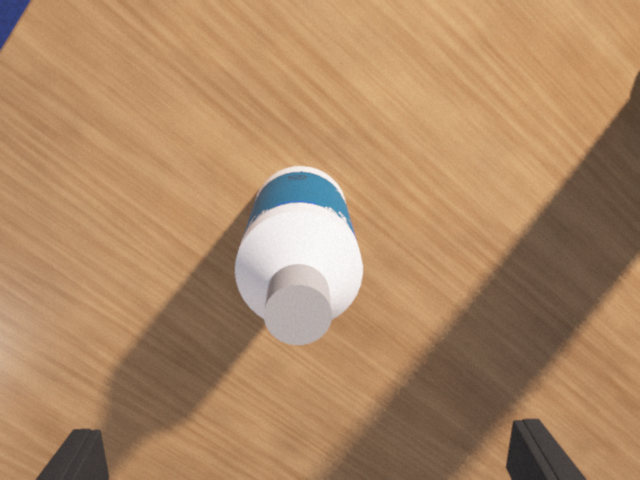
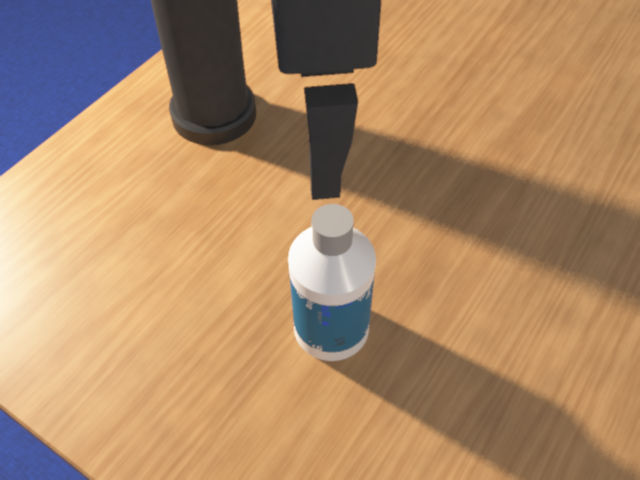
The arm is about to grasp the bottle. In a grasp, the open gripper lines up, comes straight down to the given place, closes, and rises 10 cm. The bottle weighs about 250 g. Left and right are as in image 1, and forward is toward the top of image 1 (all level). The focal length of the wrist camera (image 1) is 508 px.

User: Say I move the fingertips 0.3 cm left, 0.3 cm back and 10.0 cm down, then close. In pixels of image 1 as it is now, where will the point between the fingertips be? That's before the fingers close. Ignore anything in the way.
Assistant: (301, 285)

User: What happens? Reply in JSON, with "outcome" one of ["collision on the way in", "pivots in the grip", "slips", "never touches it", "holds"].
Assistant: {"outcome": "holds"}
